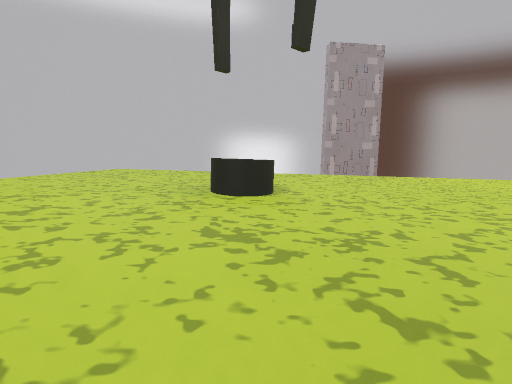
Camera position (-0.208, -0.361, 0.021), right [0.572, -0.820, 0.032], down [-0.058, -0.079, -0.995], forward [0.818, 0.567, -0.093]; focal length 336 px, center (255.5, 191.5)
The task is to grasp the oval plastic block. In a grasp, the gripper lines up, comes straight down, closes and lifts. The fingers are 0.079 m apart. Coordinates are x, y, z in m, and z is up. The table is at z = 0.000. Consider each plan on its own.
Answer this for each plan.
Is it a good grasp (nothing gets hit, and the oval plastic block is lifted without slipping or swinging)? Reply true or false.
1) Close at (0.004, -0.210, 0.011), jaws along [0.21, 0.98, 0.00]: false
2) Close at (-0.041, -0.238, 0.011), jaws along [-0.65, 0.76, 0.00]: true
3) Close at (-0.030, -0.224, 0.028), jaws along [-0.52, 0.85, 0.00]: false
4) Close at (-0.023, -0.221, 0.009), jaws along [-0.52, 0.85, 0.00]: true
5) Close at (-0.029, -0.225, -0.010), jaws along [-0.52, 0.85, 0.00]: false
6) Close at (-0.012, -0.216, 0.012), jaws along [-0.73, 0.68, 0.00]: true
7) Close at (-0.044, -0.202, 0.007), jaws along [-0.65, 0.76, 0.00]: false
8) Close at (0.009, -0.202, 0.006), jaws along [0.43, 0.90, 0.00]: false
